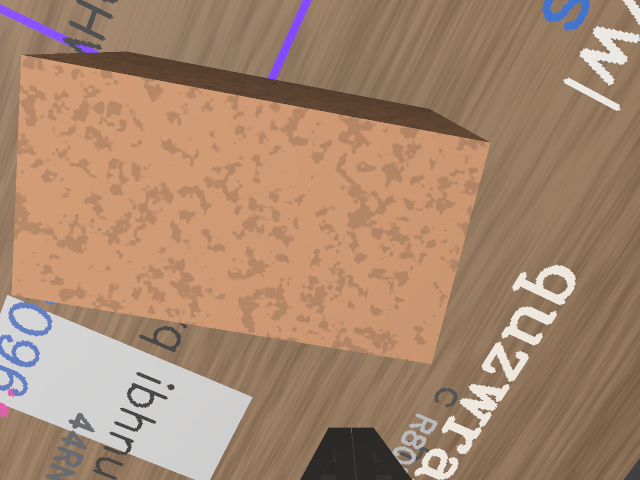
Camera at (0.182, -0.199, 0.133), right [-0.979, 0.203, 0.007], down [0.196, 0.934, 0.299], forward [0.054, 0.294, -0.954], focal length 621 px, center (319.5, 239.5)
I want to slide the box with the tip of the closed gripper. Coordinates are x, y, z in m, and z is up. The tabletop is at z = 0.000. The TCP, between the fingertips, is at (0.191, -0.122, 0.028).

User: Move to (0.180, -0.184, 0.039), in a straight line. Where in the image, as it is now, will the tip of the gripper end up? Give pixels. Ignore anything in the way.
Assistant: (351, 143)

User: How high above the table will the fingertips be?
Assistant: 0.039 m

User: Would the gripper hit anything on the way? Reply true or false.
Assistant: true
